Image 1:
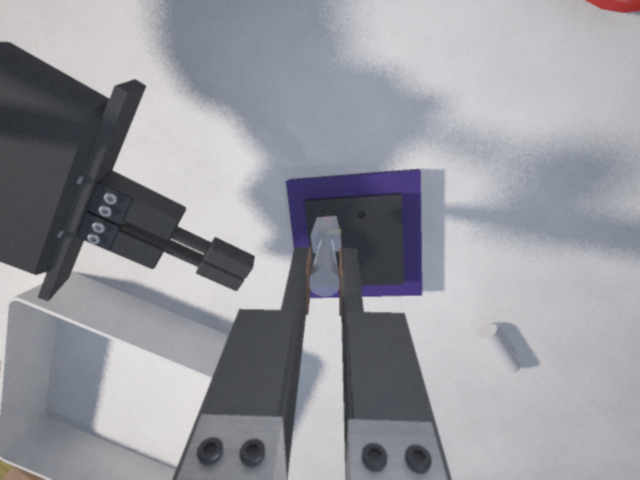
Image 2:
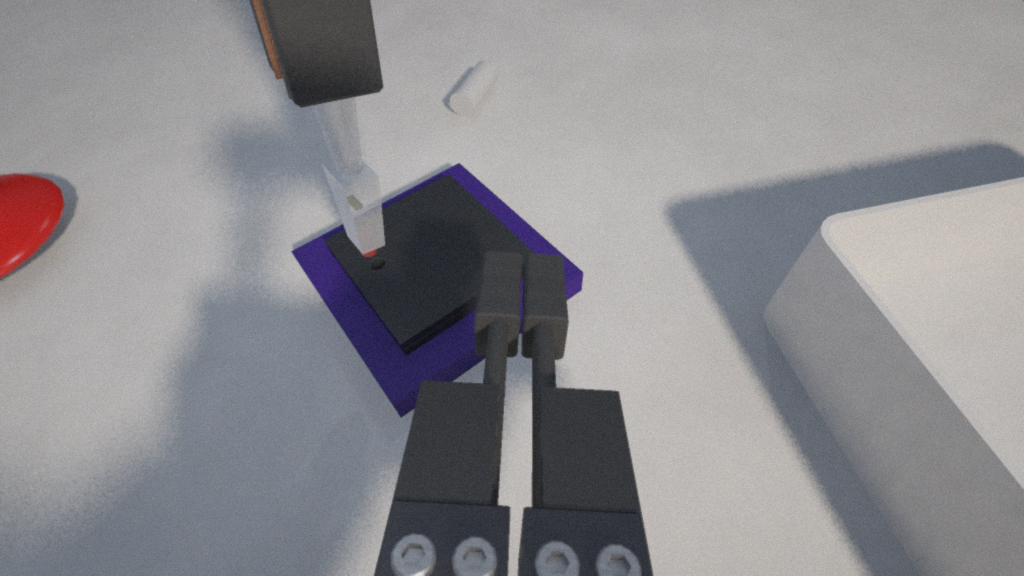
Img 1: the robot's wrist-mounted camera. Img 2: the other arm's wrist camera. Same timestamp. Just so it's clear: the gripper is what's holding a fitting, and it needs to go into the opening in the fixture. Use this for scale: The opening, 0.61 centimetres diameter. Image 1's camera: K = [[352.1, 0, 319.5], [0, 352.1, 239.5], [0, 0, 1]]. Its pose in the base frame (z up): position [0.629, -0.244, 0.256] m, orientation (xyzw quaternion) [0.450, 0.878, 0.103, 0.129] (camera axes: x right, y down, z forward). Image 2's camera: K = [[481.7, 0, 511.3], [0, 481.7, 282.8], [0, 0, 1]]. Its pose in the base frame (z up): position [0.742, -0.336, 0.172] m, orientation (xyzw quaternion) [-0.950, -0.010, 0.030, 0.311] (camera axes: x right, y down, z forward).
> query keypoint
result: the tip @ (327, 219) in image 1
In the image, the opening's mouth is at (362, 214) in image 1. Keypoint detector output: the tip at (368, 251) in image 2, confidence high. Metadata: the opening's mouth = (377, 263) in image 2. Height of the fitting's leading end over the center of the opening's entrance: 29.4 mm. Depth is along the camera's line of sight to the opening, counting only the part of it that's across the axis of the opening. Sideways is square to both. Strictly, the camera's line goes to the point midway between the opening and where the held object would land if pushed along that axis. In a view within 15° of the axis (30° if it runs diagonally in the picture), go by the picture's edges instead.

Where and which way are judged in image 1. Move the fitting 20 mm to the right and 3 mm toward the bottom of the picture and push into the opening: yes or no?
No. Tilt the fitting's tail end 5° to the left and 9° toward the top of the picture, pivoting on its tip. Then make that move, and guide it straight in.
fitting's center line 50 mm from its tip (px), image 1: (325, 261)
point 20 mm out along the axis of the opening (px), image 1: (361, 221)
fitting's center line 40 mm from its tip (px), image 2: (343, 141)
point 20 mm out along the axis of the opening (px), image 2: (362, 230)
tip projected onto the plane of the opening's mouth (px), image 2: (390, 301)
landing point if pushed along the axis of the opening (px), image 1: (332, 209)
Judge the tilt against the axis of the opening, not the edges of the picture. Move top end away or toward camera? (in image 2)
toward
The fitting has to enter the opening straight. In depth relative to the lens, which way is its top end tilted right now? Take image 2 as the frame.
Away from the lens
